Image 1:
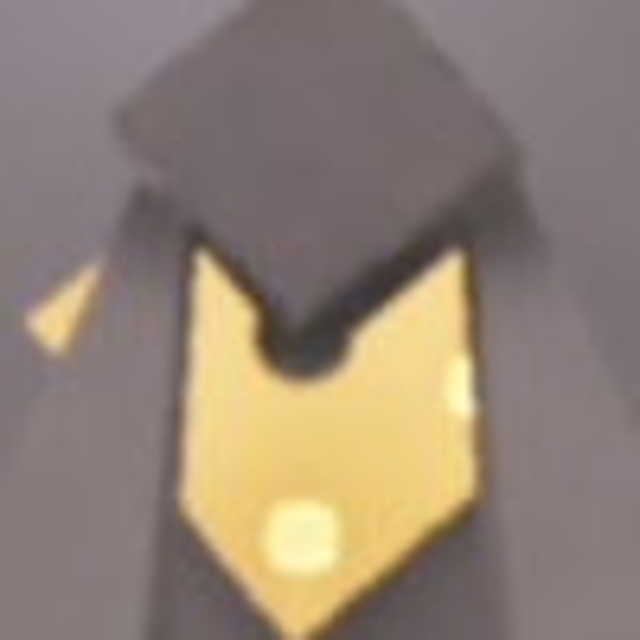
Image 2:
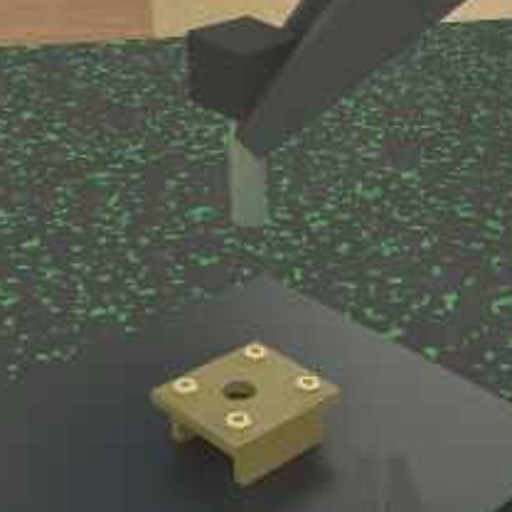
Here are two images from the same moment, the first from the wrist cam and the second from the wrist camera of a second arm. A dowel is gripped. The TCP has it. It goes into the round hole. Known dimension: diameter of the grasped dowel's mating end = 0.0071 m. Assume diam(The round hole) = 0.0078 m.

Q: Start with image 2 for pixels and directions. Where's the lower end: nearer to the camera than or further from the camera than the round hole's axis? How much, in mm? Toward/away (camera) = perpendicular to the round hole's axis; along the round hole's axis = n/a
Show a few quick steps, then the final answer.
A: Lower end at (249, 223), round hole at (238, 389)
Gap along the axis ≈ 39.2 mm
Pushed straight in, it lands at (252, 382)
Its miss has a component of 6.9 px further from the camera
Scale that way ≈ 2.48 px/mm
Offset = 6.9 / 2.48 = 2.8 mm
Answer: Further, 2.8 mm
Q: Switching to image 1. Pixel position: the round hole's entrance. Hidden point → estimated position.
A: (303, 333)
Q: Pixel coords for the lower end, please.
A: (340, 274)
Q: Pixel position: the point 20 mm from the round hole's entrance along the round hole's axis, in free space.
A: (300, 283)
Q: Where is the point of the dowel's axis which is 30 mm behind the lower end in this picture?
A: (320, 163)
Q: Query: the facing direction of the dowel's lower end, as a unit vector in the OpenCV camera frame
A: [0.04, 0.23, 0.97]
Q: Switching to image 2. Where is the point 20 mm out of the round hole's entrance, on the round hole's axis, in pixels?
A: (236, 312)
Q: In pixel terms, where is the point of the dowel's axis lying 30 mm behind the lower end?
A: (246, 76)
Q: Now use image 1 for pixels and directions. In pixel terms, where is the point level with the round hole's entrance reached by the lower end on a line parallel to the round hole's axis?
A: (338, 374)
